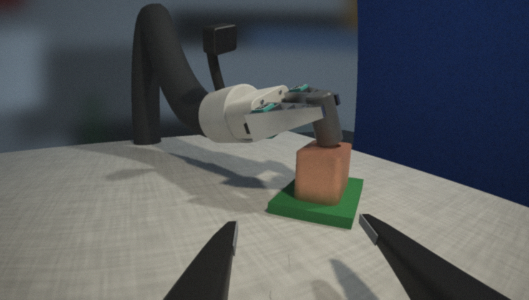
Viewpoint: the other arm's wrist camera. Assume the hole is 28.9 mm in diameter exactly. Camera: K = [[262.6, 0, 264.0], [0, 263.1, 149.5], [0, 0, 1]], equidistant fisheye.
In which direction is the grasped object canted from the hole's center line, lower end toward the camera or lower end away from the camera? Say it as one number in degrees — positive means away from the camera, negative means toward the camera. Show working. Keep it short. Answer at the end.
If it were straight, the grasped object would be seen about 79° from end-on
It's seen about 67° from end-on
Its back end leans 79 - 67 = 12° toward the camera, so its lower end points away from the camera
Answer: 12
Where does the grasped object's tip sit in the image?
(330, 141)
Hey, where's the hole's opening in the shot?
(327, 144)
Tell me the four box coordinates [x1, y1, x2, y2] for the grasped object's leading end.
[318, 136, 341, 146]
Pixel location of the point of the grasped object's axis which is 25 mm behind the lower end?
(324, 119)
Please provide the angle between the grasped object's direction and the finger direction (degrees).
90
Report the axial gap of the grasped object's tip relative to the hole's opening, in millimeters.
4.7
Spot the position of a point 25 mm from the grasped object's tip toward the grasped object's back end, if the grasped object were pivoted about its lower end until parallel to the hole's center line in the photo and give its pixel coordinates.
(331, 117)
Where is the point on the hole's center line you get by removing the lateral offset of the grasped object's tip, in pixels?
(328, 140)
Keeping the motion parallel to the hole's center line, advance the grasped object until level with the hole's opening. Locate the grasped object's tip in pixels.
(329, 146)
